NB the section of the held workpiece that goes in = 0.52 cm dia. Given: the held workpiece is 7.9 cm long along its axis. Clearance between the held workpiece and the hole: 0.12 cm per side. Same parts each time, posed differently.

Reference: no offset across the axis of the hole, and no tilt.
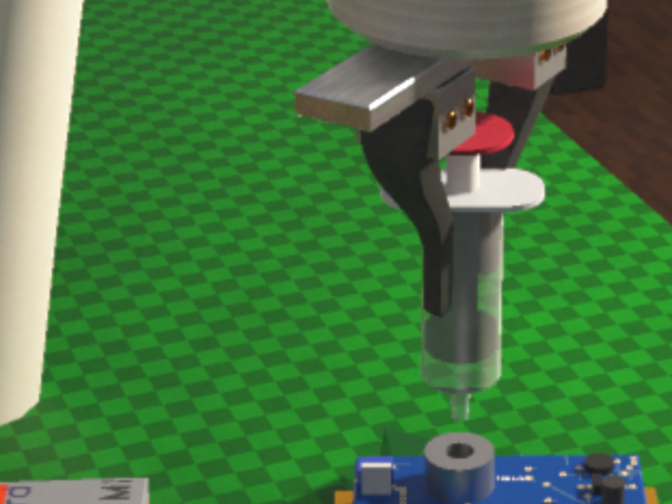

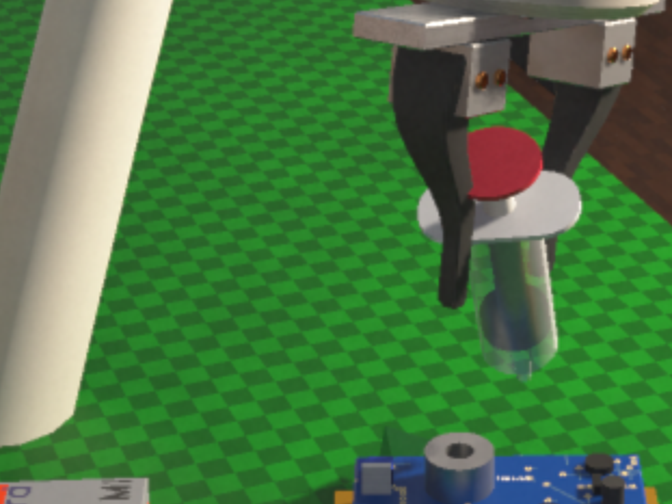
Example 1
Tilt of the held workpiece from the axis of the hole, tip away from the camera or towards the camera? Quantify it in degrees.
20 degrees away

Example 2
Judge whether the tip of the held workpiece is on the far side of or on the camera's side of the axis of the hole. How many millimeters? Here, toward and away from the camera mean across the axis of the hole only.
21 mm to the far side
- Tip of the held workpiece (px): (524, 375)
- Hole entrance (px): (459, 450)
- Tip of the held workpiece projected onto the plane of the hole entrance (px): (523, 407)
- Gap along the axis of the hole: 10 mm

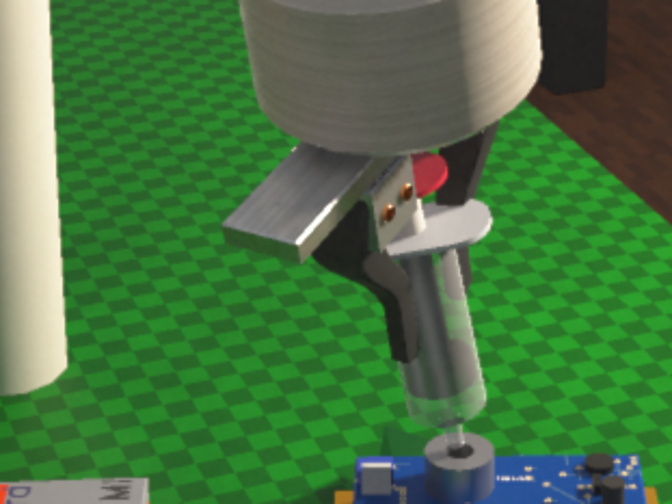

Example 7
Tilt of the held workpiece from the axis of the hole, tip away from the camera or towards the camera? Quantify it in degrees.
4 degrees away

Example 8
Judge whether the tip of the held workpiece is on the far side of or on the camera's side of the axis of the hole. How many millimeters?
1 mm to the camera's side
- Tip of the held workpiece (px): (456, 444)
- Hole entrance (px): (459, 450)
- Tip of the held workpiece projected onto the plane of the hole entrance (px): (456, 452)
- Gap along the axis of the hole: 2 mm
